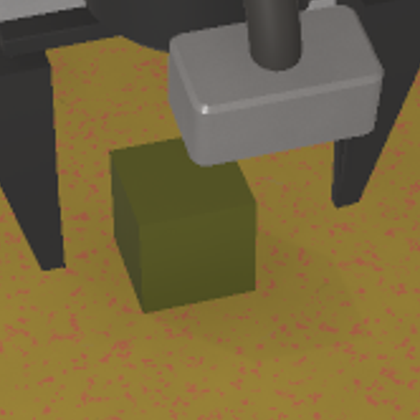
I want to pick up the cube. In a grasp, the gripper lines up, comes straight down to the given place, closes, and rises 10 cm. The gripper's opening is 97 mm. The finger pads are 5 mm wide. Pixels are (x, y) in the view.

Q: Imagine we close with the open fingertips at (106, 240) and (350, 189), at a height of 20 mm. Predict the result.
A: It's held firmly, and lifts cleanly.
